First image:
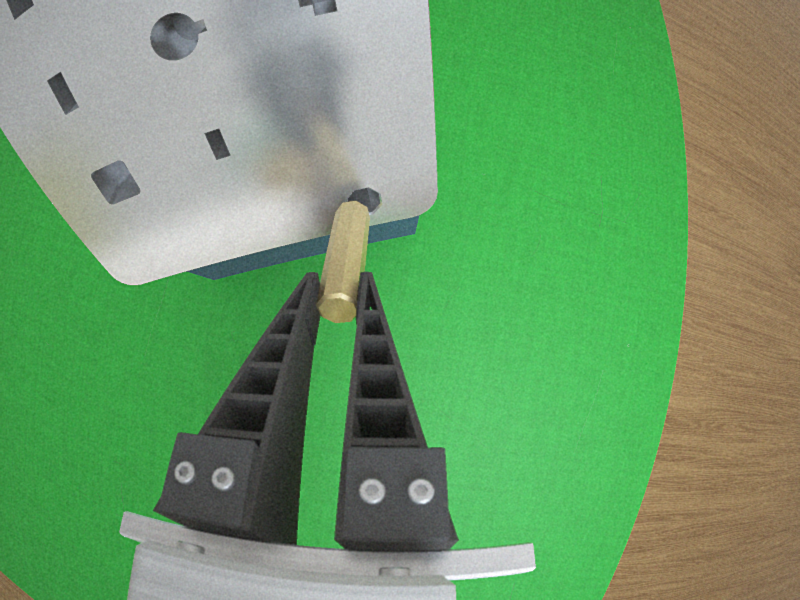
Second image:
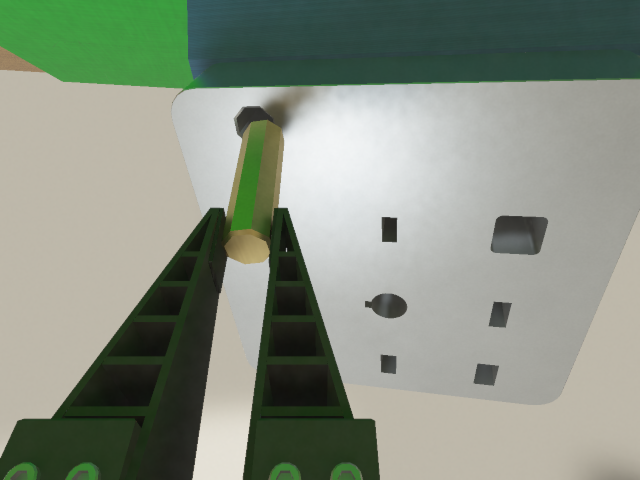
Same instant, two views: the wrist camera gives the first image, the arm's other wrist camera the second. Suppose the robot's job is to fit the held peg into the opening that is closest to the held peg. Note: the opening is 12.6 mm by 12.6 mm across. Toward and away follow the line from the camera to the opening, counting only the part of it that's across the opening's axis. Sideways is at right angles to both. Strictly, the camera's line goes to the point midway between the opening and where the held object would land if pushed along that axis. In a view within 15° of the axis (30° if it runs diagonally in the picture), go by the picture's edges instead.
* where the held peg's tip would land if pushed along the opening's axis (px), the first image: (351, 204)
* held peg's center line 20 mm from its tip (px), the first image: (347, 246)
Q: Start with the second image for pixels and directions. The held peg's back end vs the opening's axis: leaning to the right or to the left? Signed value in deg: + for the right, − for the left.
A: 13
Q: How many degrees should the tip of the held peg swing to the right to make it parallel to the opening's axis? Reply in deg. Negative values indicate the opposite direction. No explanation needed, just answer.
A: 13
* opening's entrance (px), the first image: (364, 202)
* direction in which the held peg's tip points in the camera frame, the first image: [0.00, -0.73, 0.69]
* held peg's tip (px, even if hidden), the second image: (264, 135)
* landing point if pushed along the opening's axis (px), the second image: (269, 127)
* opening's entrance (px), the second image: (255, 126)
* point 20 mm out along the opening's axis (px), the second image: (234, 155)
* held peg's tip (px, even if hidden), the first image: (353, 213)
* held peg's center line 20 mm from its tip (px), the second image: (258, 175)
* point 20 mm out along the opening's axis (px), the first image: (371, 237)
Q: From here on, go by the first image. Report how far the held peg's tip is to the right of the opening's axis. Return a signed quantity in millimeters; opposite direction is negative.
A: -5
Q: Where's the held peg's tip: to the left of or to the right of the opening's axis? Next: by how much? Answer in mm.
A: left, 5 mm
